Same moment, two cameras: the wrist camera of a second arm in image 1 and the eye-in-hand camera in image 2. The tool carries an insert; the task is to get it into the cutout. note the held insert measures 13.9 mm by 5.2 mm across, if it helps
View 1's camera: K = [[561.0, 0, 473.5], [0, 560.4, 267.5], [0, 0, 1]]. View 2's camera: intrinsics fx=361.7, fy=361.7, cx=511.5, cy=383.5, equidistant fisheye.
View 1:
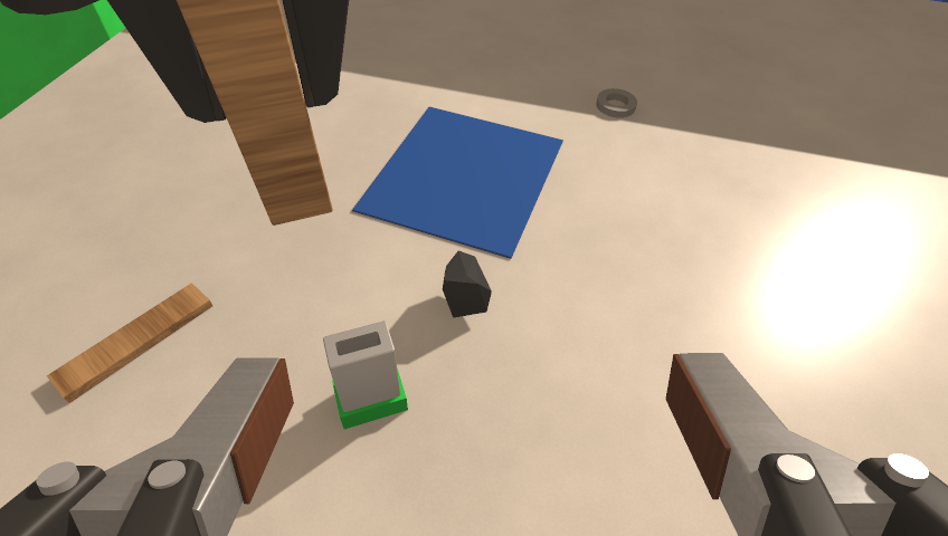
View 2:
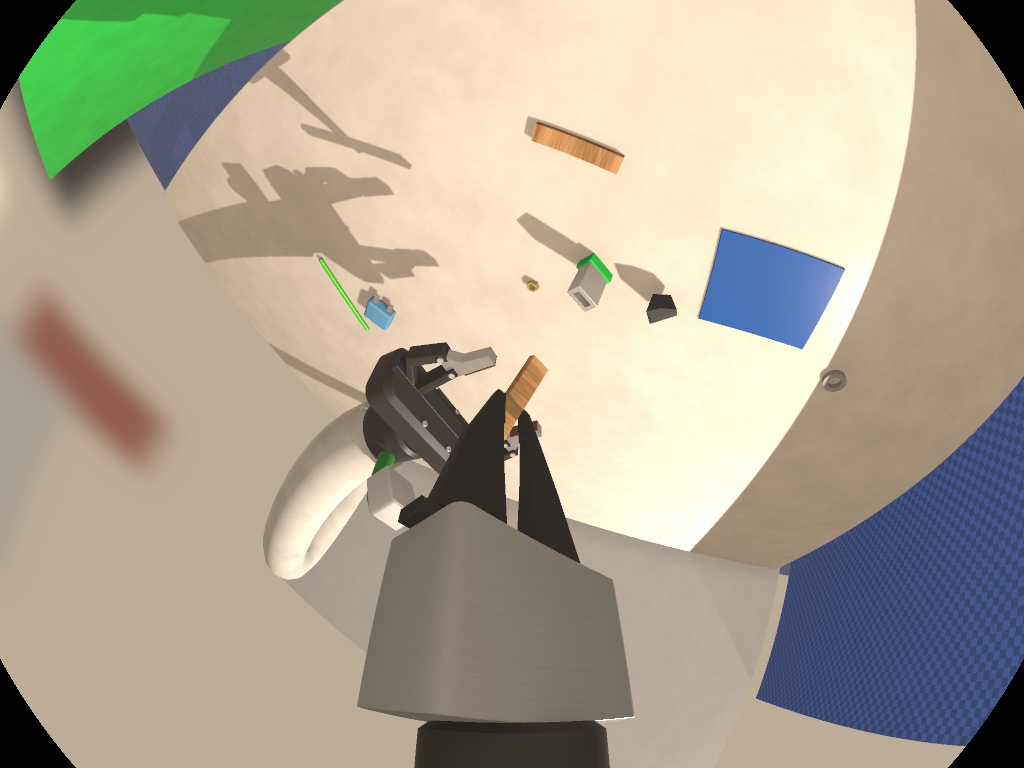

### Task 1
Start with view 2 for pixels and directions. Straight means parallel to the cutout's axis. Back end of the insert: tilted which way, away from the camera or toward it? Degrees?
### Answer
Away from the camera, 7°
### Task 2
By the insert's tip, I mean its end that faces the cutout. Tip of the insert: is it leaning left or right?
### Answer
Right.
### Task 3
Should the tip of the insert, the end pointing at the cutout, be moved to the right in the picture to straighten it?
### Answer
No
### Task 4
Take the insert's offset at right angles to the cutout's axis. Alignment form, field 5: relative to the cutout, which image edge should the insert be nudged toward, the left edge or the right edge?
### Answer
Right edge
